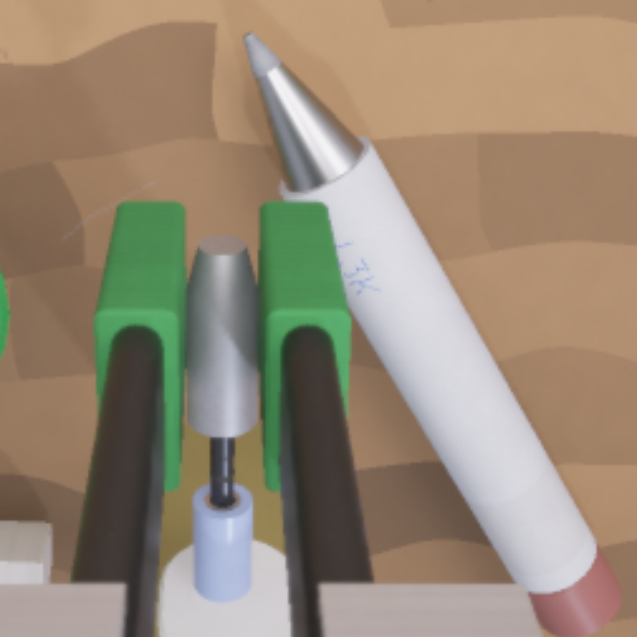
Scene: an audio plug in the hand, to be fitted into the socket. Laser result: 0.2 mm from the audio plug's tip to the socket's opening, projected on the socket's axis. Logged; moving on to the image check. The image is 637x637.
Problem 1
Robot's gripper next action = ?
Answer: It's lined up and straight, so guide it straight in.
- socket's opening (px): (222, 500)
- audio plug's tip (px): (222, 499)
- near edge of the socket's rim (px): (222, 508)
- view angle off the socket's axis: 53 deg
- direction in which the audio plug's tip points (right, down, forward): [0.00, 0.93, 0.36]
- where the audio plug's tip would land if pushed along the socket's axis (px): (222, 500)
